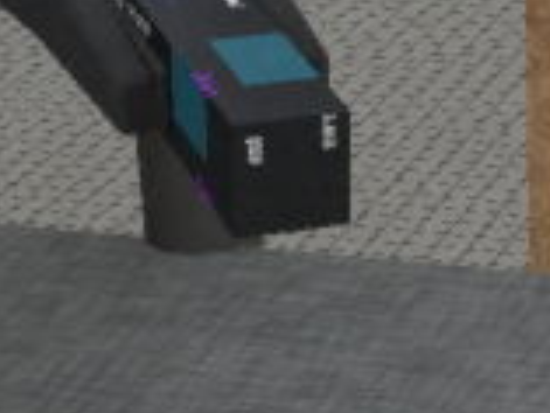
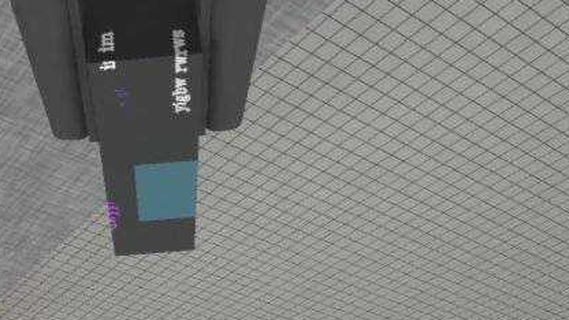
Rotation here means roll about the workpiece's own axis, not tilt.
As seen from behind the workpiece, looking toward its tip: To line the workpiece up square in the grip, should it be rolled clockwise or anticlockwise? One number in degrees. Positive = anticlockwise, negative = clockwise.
-2
